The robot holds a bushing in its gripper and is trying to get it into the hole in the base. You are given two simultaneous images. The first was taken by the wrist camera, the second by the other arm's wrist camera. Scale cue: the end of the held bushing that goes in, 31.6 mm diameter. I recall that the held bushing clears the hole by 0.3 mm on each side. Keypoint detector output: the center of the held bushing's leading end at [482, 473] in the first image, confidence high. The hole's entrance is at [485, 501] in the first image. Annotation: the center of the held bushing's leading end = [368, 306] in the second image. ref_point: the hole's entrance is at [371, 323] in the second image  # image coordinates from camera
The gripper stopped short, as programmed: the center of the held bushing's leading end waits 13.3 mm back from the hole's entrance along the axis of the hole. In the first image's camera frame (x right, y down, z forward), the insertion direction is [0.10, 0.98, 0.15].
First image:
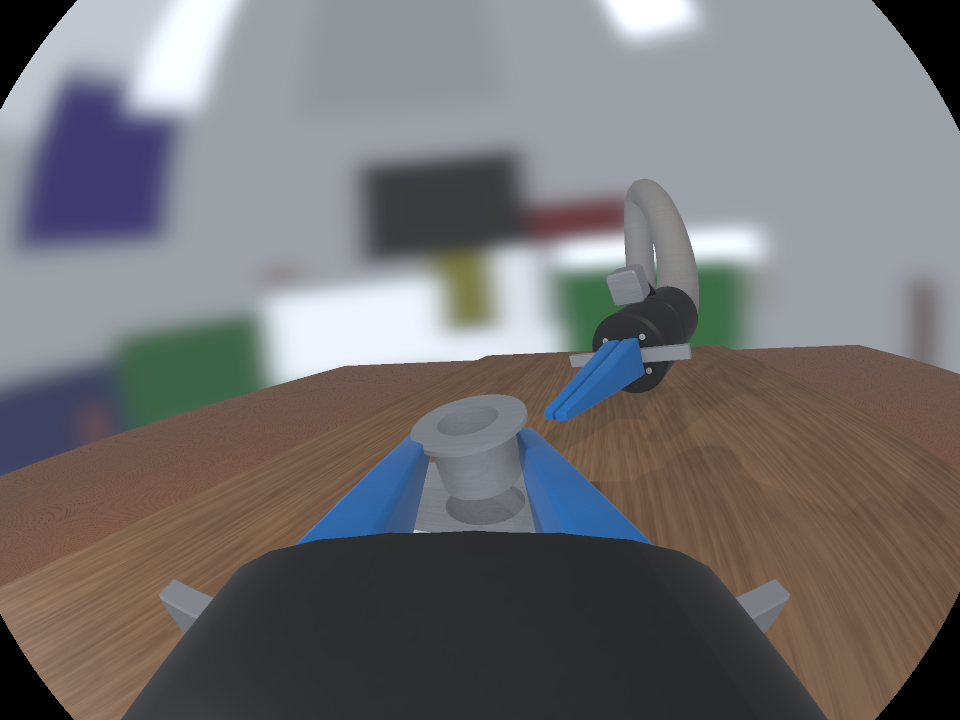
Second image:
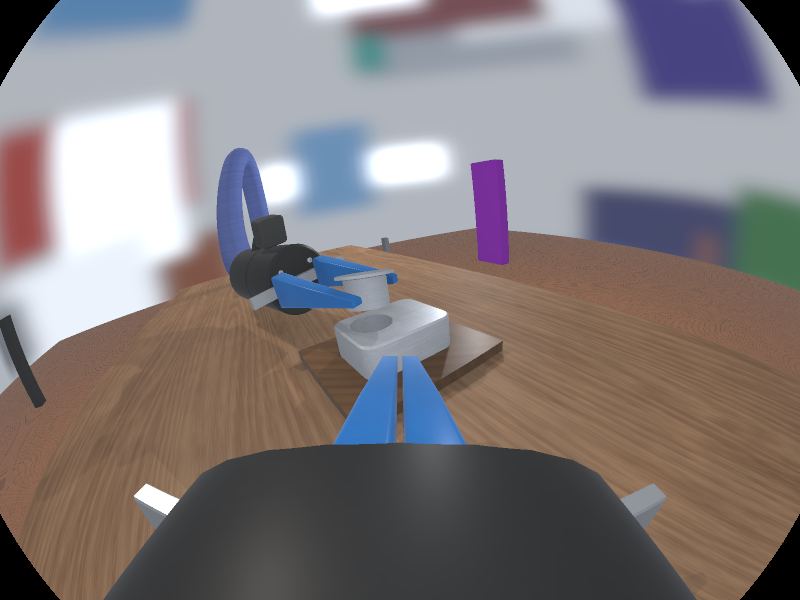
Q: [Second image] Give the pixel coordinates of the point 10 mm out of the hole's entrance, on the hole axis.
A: [369, 310]

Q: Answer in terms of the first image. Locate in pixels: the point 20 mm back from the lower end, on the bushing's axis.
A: [470, 429]

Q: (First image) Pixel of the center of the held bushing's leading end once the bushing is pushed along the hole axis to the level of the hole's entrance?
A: [485, 501]

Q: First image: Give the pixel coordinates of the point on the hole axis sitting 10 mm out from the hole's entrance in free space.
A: [483, 480]

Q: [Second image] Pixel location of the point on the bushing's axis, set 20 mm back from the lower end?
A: [364, 279]

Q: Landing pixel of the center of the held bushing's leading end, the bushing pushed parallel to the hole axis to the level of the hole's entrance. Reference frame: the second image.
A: [371, 322]

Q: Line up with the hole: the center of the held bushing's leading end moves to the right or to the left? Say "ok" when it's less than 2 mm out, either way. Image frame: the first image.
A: ok

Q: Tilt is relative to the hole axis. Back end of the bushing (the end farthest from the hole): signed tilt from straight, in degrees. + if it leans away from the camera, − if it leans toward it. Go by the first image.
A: -7°

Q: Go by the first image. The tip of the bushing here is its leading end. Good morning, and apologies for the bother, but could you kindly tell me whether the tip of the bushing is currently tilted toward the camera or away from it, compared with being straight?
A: Away

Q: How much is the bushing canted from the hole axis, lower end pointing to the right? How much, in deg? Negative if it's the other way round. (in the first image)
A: 8
